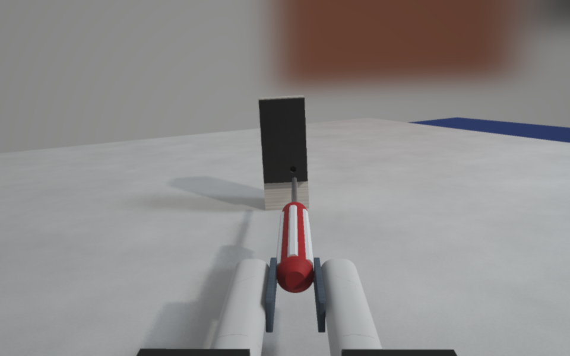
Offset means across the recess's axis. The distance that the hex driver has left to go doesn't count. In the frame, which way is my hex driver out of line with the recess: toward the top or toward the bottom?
bottom
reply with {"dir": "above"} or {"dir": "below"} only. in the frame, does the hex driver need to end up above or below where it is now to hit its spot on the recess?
{"dir": "above"}
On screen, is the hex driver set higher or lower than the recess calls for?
lower
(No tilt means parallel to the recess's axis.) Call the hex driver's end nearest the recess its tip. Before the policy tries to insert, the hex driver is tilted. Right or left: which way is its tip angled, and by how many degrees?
Right, 2 degrees
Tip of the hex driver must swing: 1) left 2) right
1
